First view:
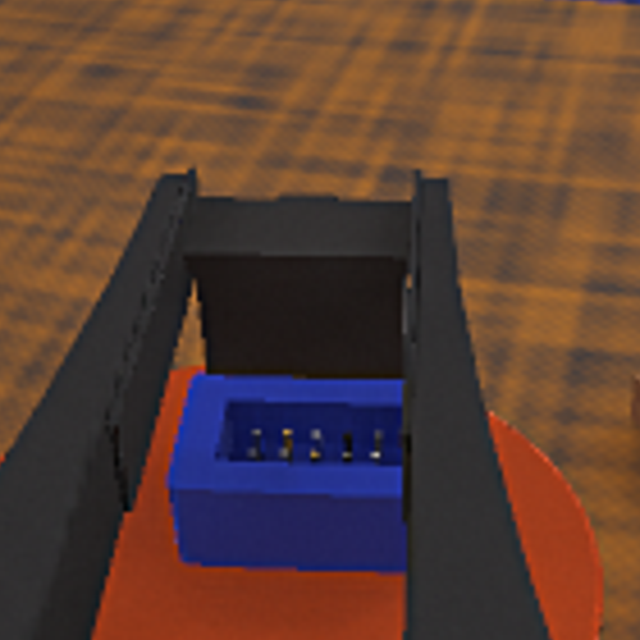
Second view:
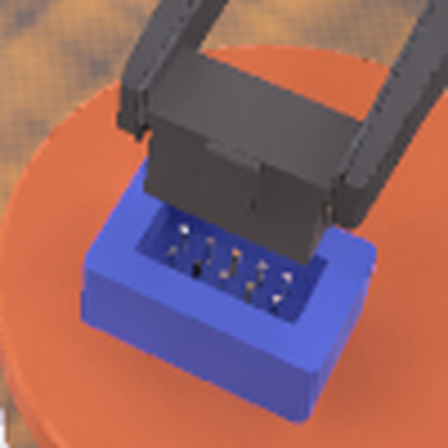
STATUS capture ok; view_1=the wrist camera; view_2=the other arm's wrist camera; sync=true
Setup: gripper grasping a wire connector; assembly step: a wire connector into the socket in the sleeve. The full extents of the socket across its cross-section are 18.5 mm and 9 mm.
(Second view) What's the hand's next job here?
It's lined up and straight, so guide it straight in.
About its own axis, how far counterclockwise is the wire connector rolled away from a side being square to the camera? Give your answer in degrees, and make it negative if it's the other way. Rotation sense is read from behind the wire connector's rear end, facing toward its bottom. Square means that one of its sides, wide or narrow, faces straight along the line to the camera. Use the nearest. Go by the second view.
-16
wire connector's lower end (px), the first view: (309, 351)
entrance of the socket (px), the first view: (315, 432)
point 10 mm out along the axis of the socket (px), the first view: (309, 353)
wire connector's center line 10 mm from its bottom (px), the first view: (303, 264)
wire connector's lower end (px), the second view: (241, 200)
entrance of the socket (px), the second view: (231, 255)
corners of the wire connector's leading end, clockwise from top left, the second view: (179, 134), (339, 205), (306, 268), (142, 194)
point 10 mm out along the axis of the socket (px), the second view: (240, 201)
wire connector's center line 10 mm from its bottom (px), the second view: (251, 141)
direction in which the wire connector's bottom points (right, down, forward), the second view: [-0.03, 0.68, 0.74]
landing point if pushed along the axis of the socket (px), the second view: (231, 255)
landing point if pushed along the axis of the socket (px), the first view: (315, 432)
